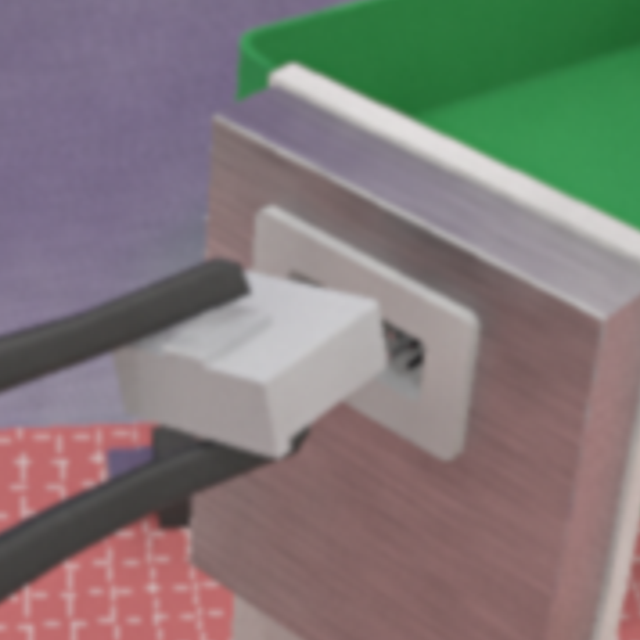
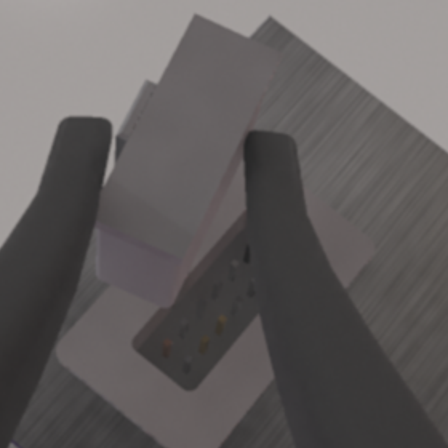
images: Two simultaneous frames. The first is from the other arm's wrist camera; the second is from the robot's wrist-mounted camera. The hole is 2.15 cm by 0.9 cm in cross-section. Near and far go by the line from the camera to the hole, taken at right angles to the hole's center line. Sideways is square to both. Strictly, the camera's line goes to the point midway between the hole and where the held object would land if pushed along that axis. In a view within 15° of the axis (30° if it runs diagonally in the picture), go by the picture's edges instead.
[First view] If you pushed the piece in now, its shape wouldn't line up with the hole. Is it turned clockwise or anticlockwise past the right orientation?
It's turned anticlockwise past it.
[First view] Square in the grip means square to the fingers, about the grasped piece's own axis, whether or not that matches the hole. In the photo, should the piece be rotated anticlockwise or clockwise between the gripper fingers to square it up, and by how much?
It should be rotated 21° anticlockwise between the fingers.
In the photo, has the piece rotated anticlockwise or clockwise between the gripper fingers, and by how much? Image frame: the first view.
It has rotated 21° clockwise between the fingers.
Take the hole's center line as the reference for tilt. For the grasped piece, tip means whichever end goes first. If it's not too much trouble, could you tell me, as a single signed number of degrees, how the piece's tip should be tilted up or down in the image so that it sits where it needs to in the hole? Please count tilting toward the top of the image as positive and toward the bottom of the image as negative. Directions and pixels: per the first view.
-2°
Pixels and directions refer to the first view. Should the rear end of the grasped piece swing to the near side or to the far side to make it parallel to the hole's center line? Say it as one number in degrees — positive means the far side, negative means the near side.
1
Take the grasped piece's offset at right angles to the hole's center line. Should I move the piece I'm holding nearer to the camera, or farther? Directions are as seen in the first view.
I should move it farther.
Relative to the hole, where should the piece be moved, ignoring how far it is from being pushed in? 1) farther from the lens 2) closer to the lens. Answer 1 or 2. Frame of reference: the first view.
1
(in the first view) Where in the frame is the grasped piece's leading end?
(312, 316)
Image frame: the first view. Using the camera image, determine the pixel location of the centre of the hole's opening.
(353, 334)
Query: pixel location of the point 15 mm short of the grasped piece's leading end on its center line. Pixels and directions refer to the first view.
(224, 376)
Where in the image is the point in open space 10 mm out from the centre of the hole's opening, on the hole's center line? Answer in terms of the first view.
(297, 369)
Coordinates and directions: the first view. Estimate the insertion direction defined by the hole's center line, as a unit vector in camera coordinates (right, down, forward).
[0.61, -0.35, 0.71]
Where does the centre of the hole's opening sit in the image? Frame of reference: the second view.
(221, 297)
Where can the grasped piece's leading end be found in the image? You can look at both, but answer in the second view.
(174, 208)
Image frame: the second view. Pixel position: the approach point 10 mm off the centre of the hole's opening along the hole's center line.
(226, 272)
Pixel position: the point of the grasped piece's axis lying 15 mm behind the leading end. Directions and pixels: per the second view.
(184, 153)
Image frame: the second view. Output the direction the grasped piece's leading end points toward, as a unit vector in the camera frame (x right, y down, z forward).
[-0.20, 0.33, 0.92]
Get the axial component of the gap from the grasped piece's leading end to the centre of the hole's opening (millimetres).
10.4
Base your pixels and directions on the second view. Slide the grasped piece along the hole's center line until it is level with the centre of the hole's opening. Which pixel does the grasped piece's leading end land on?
(172, 237)
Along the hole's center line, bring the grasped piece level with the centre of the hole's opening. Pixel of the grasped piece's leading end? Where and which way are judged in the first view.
(371, 281)
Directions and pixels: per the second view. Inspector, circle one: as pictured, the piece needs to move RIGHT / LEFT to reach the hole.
Right
